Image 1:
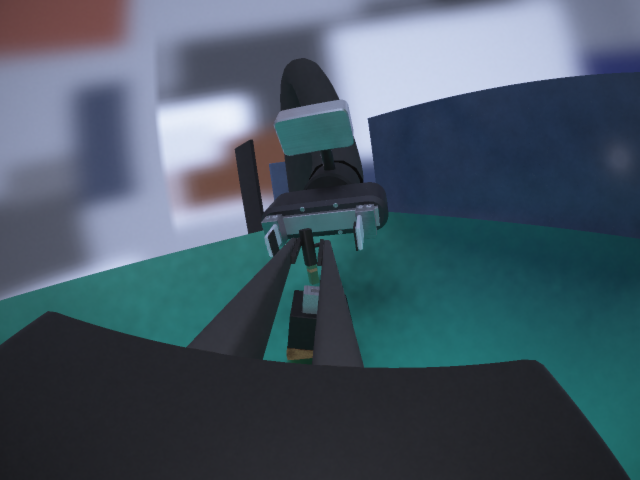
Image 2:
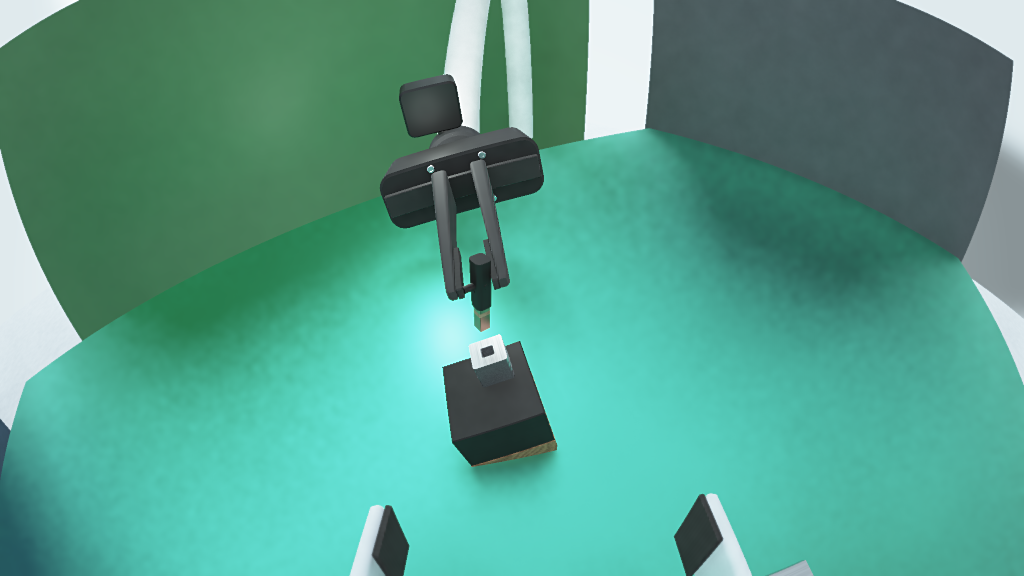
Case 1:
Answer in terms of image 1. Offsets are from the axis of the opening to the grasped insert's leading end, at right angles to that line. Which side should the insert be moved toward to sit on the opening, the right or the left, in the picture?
right
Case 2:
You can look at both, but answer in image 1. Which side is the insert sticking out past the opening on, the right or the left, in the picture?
left
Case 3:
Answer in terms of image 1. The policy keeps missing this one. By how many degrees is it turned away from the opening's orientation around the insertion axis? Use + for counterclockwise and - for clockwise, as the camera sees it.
25°
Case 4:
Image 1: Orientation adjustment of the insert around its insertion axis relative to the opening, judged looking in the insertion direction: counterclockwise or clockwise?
clockwise
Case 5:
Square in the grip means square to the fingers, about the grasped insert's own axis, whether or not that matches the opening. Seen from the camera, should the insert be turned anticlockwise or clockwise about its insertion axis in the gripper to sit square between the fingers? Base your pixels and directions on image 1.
Clockwise
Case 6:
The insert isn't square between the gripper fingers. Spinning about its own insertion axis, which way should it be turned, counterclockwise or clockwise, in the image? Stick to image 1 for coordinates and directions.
clockwise
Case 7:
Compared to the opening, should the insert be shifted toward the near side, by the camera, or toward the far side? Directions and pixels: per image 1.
Toward the far side, 6.4 mm.
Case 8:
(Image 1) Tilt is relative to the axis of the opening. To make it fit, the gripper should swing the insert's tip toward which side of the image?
Left
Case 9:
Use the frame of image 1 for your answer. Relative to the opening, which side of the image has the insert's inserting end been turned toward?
Right
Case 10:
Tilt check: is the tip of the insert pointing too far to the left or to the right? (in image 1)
right
